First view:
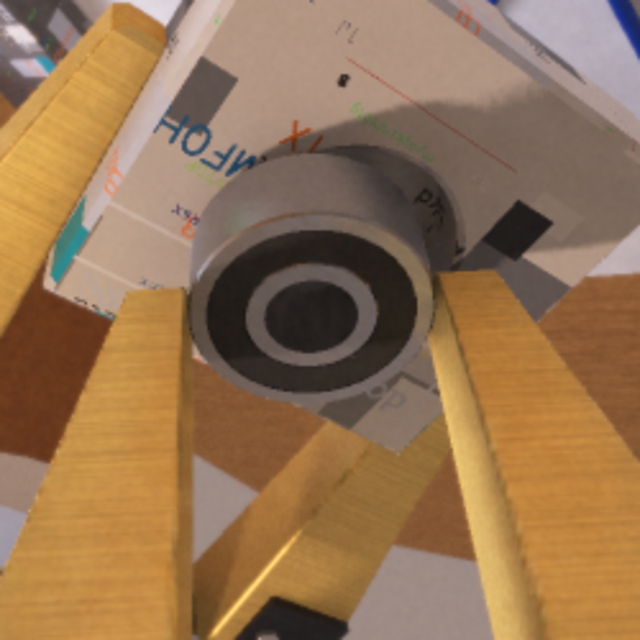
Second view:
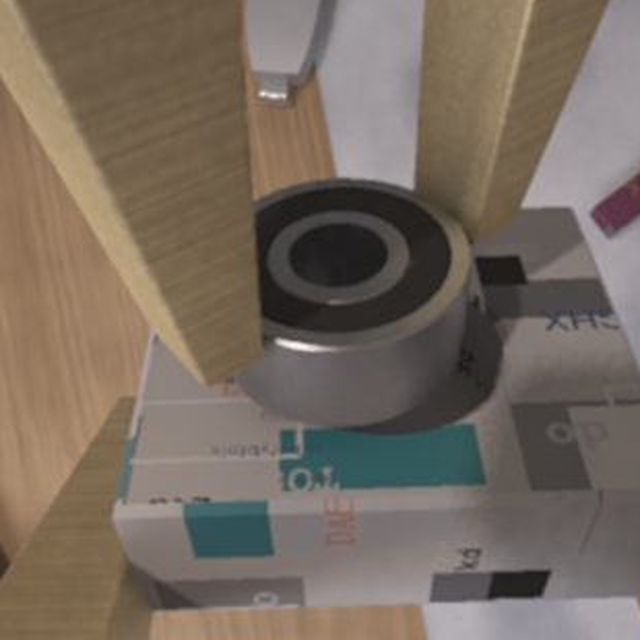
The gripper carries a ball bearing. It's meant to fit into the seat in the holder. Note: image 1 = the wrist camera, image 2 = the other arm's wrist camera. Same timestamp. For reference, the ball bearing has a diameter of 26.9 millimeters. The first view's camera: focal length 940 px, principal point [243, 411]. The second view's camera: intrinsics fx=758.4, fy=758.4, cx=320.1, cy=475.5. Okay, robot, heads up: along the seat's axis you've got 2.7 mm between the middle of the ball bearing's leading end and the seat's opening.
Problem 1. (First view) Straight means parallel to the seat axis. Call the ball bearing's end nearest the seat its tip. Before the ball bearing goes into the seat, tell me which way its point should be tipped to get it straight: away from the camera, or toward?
Away

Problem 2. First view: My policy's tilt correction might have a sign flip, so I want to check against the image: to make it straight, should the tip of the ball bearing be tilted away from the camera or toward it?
The tip should be tilted away from the camera.

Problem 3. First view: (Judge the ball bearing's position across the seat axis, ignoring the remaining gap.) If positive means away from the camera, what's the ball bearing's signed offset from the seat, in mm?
-3.1 mm

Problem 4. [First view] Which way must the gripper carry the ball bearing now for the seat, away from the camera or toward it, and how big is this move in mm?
Away from the camera, 3.1 mm.

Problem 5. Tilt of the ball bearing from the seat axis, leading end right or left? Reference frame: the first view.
Right

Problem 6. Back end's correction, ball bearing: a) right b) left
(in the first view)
a

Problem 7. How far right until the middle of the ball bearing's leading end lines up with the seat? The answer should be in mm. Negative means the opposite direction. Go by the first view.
4.4

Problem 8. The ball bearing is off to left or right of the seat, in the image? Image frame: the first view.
Left
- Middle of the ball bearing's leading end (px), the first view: [306, 256]
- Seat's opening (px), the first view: [345, 256]
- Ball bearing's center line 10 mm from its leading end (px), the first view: [310, 311]
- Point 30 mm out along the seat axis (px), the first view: [386, 427]
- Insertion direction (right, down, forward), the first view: [-0.06, -0.68, 0.74]
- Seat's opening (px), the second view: [386, 344]
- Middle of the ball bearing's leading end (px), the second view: [341, 334]
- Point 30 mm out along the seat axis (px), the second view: [397, 75]
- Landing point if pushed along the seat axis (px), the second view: [341, 352]
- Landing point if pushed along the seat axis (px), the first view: [304, 244]
